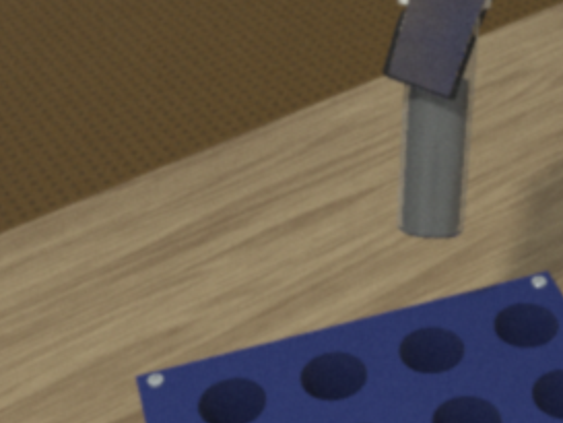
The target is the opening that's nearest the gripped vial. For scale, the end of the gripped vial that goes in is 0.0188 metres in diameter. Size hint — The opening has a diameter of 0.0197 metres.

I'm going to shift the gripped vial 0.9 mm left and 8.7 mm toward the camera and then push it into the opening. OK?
No. Tilt the gripped vial's back end 5.8 deg left and 25.6 deg toward the camera, pivoting on its tip. Then make that move, and push it straight in.
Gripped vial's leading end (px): [430, 231]
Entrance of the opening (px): [431, 349]
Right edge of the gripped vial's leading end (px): [460, 232]
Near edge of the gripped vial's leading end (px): [431, 238]
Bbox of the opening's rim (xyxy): [398, 327, 464, 373]
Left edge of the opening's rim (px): [398, 351]
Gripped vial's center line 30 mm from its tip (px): [436, 122]
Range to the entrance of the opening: 33.5 cm
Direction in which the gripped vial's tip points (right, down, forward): [-0.06, 0.94, 0.34]
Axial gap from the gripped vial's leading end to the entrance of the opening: 38.2 mm
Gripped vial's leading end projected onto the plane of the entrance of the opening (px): [434, 329]
